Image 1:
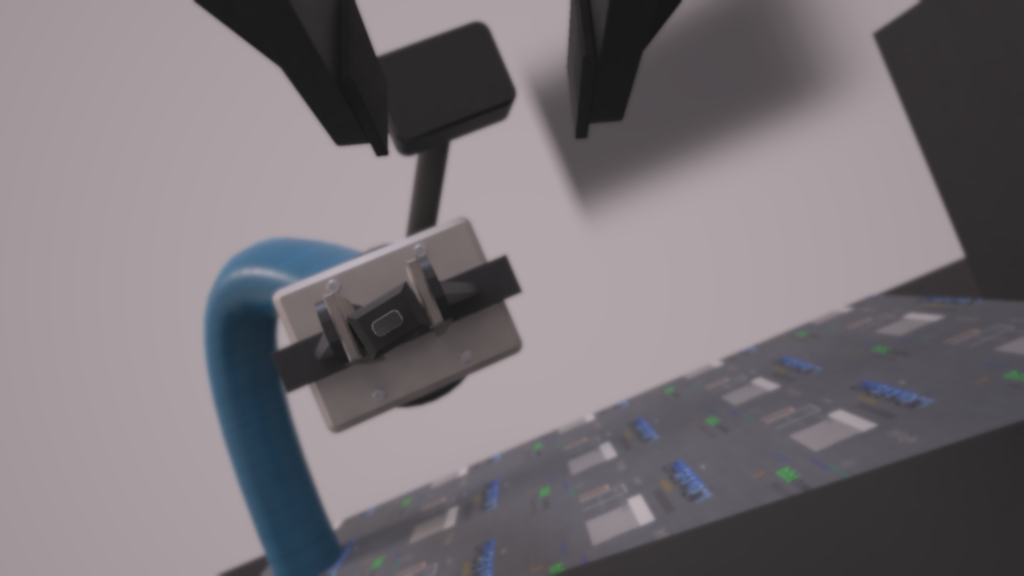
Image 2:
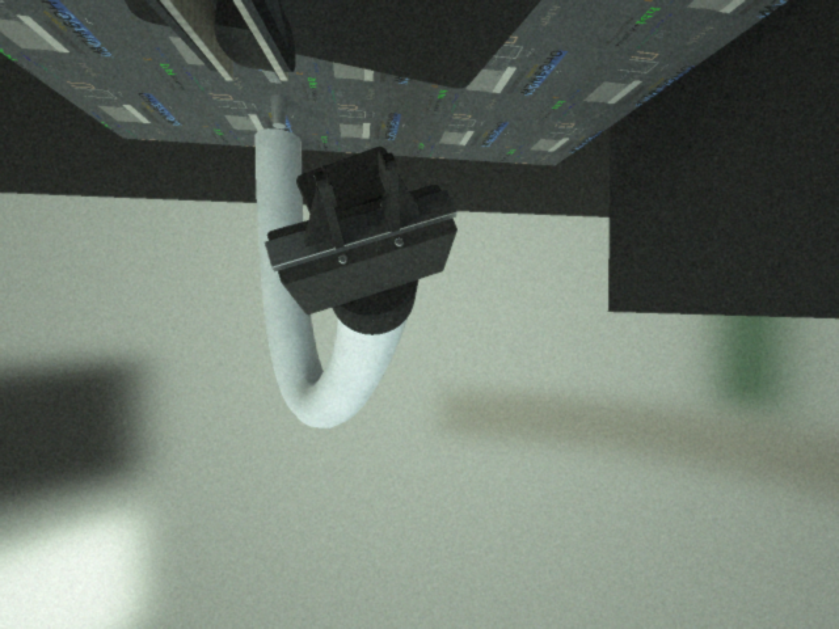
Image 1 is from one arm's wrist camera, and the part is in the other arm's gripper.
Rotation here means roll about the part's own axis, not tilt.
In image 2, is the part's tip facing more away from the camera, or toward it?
Away
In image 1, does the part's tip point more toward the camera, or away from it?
Toward
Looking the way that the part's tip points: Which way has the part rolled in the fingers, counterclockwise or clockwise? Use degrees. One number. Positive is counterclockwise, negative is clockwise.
-9
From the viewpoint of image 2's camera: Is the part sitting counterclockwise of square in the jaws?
No
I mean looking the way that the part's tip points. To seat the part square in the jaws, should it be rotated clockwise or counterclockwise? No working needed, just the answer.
Counterclockwise
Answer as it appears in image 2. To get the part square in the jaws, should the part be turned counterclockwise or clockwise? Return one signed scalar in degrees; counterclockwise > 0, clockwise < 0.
9
